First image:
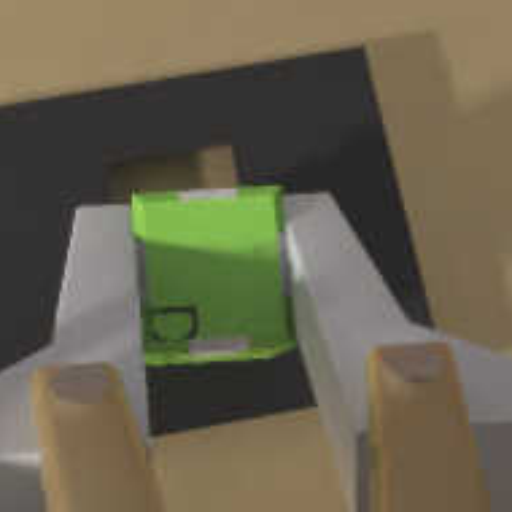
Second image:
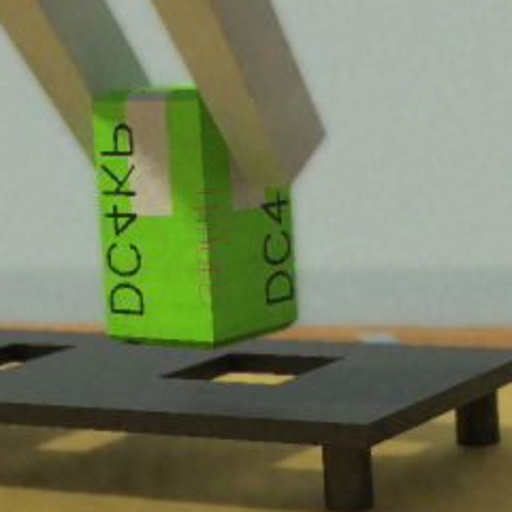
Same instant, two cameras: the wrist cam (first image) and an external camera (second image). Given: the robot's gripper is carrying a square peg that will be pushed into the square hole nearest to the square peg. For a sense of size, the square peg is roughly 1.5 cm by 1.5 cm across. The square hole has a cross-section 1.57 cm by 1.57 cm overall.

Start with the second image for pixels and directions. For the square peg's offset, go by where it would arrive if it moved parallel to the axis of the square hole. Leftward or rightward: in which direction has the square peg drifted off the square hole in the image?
Leftward

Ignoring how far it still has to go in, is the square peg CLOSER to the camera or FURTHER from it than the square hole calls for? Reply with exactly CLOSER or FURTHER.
CLOSER

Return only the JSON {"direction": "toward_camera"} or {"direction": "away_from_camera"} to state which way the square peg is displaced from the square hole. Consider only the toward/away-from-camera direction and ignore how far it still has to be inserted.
{"direction": "toward_camera"}
